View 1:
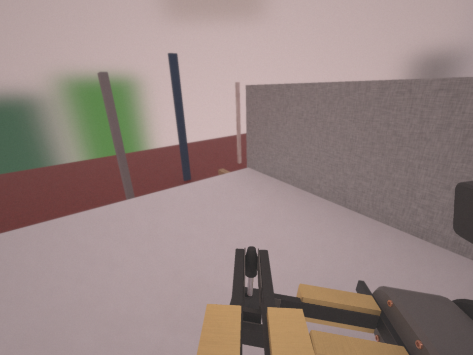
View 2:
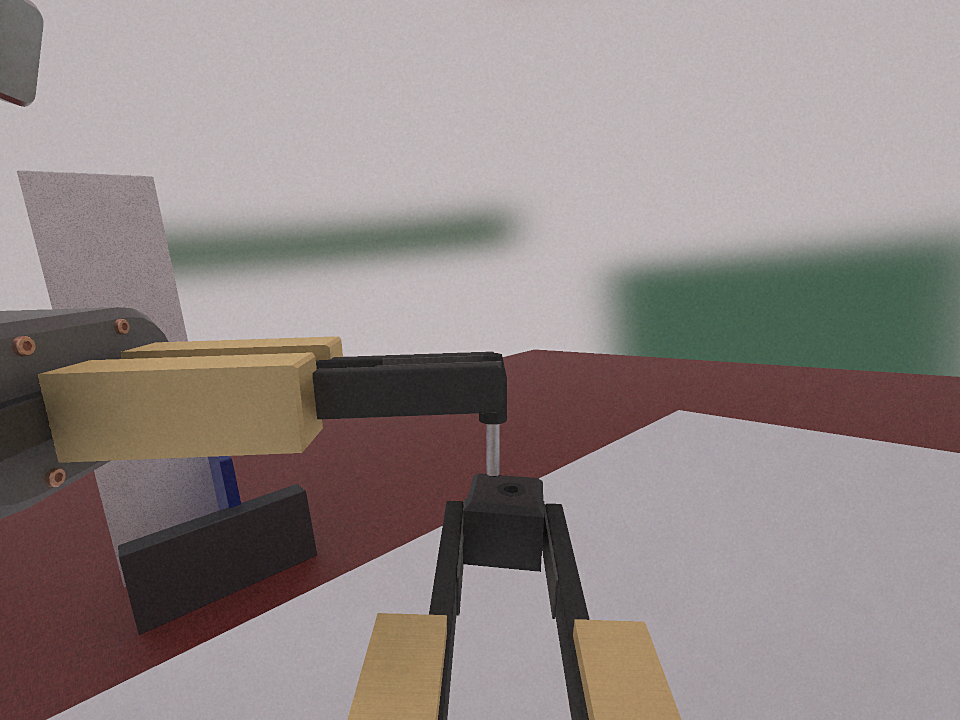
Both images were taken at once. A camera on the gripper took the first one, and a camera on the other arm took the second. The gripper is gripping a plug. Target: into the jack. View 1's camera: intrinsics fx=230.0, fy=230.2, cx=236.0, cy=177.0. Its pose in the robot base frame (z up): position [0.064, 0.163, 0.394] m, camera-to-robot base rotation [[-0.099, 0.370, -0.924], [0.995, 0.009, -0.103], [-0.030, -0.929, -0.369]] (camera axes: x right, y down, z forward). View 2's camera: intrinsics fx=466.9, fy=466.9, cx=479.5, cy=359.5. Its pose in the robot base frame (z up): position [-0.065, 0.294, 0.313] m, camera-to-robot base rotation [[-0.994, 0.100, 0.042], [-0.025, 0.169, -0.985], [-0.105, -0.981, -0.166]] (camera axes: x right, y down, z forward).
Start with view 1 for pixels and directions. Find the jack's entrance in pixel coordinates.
(247, 295)
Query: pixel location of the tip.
(250, 294)
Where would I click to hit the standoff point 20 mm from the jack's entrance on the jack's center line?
(248, 272)
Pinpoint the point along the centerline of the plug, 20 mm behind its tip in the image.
(250, 271)
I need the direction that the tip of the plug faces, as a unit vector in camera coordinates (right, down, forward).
[-0.01, 0.96, 0.28]
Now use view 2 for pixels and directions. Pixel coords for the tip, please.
(493, 475)
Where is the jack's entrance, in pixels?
(511, 489)
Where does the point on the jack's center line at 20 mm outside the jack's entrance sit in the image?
(514, 429)
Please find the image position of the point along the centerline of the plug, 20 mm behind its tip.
(492, 413)
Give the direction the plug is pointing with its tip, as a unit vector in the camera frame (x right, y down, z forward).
[0.01, 0.98, 0.20]
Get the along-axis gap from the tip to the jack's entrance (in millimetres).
5.7
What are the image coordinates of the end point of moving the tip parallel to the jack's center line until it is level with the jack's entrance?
(492, 492)
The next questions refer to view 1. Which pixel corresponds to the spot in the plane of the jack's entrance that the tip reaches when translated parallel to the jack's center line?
(249, 301)
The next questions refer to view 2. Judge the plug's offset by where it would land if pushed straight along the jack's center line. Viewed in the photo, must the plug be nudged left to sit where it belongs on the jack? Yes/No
No
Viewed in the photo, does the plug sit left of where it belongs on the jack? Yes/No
Yes
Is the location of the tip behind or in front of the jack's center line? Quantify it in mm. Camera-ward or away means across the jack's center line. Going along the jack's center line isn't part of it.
2.5 mm in front
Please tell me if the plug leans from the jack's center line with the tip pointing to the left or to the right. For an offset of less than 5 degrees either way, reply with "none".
none
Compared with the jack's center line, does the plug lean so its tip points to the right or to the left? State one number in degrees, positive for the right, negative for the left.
+2
